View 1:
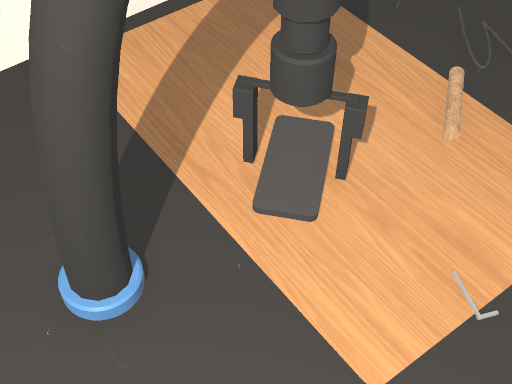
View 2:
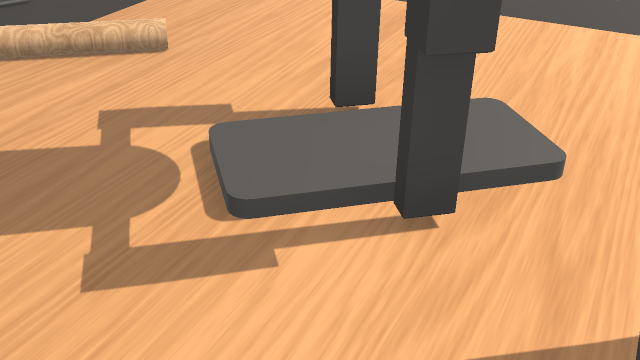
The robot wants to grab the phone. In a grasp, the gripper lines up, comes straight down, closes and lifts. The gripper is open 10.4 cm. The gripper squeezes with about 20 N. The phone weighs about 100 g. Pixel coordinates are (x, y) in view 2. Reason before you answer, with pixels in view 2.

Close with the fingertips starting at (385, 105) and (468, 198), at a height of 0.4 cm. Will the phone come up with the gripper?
Way in: clear.
The fingers overlap it by 0.6 cm from their tips.
Width at the pads: 7.8 cm
Once gripped, the pads press on it head-on.
Weight: about 100 g
Center of mass: (382, 150), 2.1 cm horizontally from the middle of where it's gripped
The pads can hold that.
Answer: Yes
